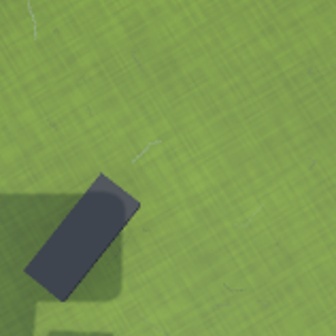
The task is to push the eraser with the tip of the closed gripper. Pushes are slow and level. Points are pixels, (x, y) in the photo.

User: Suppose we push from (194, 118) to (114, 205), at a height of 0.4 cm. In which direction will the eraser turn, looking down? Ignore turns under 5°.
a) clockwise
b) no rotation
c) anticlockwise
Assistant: b
